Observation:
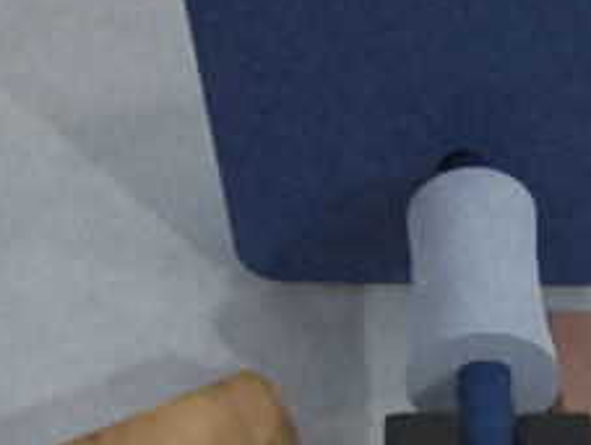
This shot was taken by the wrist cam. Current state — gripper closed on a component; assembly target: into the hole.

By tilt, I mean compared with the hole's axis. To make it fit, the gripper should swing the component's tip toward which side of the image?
Right

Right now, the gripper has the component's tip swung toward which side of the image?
Left

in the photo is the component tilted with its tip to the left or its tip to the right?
left

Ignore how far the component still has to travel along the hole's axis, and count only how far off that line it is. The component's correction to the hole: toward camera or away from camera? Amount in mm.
Away from camera, 1.0 mm.

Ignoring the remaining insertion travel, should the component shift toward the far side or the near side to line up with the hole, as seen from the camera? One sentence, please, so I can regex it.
It should shift toward the far side.

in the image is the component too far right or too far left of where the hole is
too far right
